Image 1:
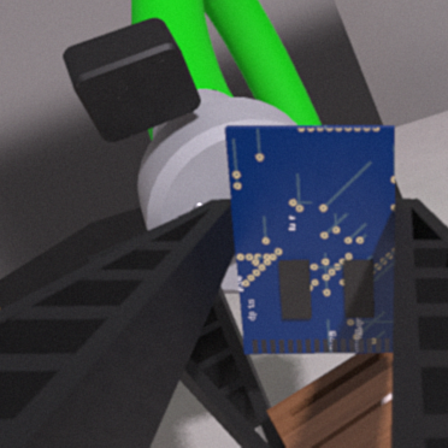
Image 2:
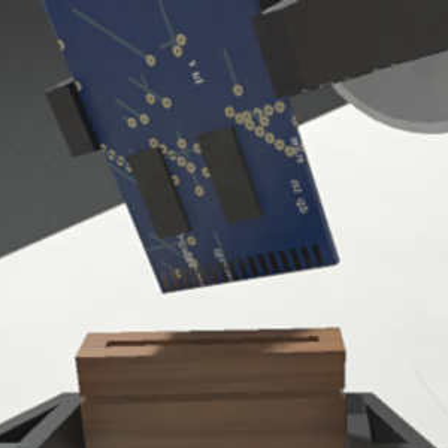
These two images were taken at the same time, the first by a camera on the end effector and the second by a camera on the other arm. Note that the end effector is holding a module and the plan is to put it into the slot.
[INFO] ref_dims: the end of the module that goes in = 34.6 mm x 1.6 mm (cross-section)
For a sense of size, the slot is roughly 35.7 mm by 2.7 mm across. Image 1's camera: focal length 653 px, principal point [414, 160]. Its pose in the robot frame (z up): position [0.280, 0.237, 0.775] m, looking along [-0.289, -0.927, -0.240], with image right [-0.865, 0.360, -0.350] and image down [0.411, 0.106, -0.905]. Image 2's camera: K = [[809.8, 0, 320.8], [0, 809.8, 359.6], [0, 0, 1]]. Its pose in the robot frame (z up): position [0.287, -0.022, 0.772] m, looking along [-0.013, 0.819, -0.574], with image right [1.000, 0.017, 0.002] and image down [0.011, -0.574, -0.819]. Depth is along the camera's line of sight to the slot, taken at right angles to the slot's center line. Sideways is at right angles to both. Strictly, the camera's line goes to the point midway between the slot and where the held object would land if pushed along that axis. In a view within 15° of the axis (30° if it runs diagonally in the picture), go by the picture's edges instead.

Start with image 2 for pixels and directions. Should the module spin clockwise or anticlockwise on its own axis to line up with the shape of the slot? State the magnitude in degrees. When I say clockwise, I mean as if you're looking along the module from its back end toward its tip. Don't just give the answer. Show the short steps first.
Across its tip, its midline runs from [164, 292] to [338, 264]
Matched to the slot, that would run from [147, 311] to [346, 246]
So it's rolled about 29° clockwise
=> 29° anticlockwise
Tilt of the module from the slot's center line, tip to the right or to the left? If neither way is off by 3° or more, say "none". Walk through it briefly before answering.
Tip at [246, 279]
30 mm back along its center line: [179, 97]
If it were straight, that would be at [240, 87]
The difference has a component of 60.9 px to the left
At about 6.71 px/mm, that's 60.9 / 6.71 = 9.1 mm
Its back end leans asin(9.1 / 30) = 18° that way, so its tip points to the right
=> Right
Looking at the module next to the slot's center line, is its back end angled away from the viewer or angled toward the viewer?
Away
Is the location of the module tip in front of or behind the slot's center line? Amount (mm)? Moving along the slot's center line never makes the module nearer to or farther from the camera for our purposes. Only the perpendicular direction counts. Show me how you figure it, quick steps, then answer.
Image 2: tip at [246, 279], slot at [213, 341]
Image 1: tip at [320, 352], slot at [356, 371]
Let g be the gap along the axis, d the offset away from image 2's camera, and s the offset to the right in image 2
s ≈ 5.9 mm
In image 2 it looks 9.9 mm out along the axis: 0.93 g + 0.37 d - 0.01 s = 9.9
In image 1 it looks 7.2 mm out along the axis: 0.77 g - 0.63 d - 0.15 s = 7.2
Solving: g = 10.6 mm, d = 0.2 mm
=> 0.2 mm behind
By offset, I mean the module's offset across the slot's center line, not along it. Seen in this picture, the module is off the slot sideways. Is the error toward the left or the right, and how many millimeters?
Toward the right, 5.9 mm
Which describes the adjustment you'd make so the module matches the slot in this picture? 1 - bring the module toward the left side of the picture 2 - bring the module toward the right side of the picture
1
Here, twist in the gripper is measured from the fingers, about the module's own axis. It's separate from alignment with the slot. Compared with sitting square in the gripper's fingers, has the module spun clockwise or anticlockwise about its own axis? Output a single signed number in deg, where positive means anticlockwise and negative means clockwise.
0
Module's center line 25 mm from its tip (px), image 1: [316, 254]
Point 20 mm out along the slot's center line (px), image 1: [329, 307]
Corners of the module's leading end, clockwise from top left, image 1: [246, 350], [395, 349], [395, 353], [244, 355]
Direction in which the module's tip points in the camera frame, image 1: [-0.01, 0.95, 0.31]
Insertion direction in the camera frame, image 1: [0.27, 0.86, 0.42]
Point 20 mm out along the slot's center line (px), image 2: [207, 224]
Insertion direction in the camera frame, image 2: [-0.01, 0.92, 0.40]
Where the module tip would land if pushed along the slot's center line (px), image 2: [248, 339]
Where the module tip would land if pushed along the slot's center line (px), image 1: [335, 385]
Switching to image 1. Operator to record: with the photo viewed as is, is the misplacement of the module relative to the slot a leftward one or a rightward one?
Leftward
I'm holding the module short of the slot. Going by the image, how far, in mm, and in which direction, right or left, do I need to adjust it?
5.7 mm, right
